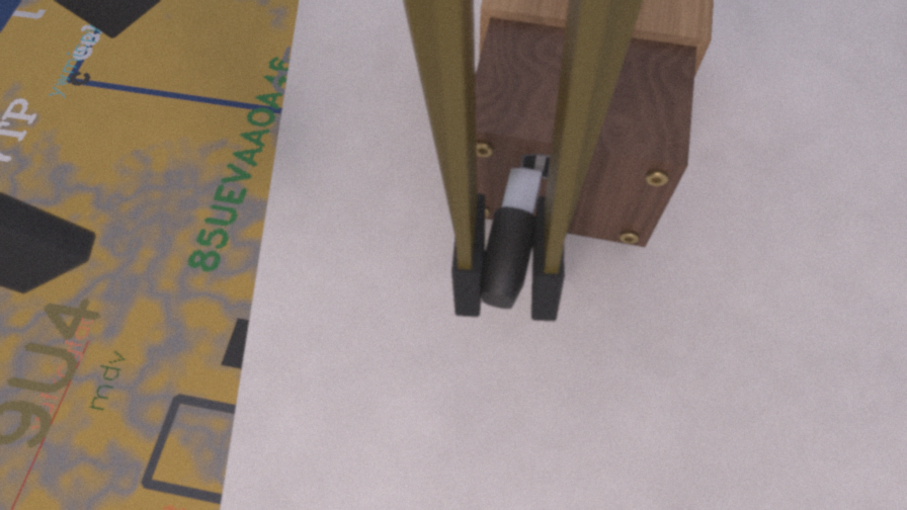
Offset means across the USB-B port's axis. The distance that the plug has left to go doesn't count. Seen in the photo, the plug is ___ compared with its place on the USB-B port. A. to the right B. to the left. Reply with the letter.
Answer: B

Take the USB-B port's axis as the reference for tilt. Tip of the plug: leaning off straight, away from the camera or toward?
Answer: Toward

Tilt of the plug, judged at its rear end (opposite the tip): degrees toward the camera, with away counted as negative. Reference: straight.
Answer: -5.7°

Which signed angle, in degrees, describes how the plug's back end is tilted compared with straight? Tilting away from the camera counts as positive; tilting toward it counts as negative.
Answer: +5.7°

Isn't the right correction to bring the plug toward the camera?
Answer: Yes

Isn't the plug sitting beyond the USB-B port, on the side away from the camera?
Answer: Yes

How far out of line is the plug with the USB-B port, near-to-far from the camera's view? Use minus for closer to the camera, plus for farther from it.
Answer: +1.2 mm

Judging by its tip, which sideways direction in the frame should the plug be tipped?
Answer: Left

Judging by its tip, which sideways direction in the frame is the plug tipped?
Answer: Right
